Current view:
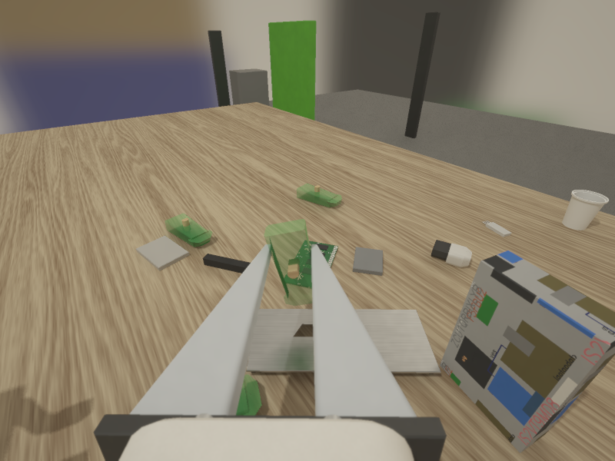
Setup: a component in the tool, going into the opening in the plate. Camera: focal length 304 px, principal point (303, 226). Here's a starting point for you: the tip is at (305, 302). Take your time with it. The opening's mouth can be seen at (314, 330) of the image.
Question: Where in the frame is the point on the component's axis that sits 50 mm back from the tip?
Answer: (289, 243)
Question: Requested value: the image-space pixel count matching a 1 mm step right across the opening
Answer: 1.3
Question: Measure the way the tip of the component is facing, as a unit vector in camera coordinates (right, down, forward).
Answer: [0.21, 0.86, 0.46]
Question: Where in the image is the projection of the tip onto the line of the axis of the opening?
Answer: (314, 306)
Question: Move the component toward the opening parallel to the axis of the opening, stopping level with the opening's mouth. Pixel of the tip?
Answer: (305, 326)
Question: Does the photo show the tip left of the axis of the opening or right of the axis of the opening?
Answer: left
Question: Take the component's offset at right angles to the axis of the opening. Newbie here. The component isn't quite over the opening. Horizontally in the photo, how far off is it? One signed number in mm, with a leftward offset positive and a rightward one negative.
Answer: +7 mm
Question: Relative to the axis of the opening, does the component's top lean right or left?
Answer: left
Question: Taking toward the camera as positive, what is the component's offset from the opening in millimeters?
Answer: -4 mm
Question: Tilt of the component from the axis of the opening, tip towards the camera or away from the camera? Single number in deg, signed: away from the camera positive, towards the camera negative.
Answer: -4
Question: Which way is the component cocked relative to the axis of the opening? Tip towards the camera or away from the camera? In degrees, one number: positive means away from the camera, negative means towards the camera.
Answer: -4
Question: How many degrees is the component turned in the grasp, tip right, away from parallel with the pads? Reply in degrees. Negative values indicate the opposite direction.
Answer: 12
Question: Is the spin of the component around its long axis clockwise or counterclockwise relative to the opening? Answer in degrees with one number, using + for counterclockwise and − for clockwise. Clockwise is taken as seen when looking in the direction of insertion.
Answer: 0
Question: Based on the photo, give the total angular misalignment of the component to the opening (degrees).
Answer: 13 degrees
